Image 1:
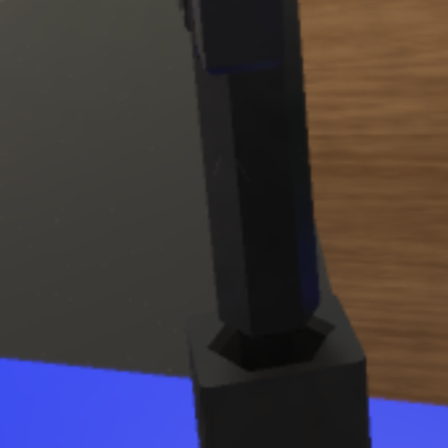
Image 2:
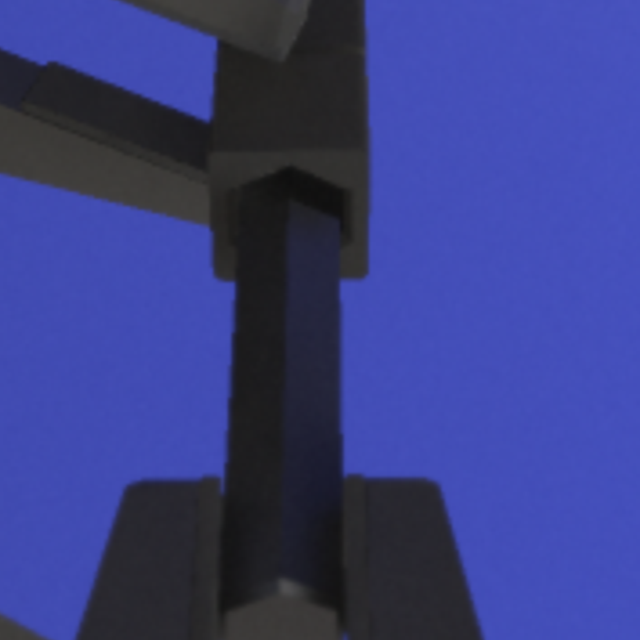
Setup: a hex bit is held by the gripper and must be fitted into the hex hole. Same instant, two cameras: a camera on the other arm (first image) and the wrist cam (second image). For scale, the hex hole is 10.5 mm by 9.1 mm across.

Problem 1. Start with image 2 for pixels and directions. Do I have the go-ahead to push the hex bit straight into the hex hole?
Yes. It's lined up and straight, so slide it straight in.
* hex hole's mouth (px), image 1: (272, 337)
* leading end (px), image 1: (270, 316)
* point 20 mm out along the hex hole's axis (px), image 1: (255, 138)
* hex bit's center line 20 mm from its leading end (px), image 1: (253, 115)
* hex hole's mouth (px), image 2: (289, 217)
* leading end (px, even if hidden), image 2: (289, 236)
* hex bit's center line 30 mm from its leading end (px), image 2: (283, 550)
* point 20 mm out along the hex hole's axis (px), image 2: (285, 408)
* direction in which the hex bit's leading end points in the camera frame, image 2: [-0.02, -0.55, 0.84]
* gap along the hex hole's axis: 2.1 mm
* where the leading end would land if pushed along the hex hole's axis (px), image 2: (289, 217)
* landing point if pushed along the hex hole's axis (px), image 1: (272, 337)
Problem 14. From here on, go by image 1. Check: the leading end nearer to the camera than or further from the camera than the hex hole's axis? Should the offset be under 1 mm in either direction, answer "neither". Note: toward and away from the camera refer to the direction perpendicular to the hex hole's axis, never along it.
neither
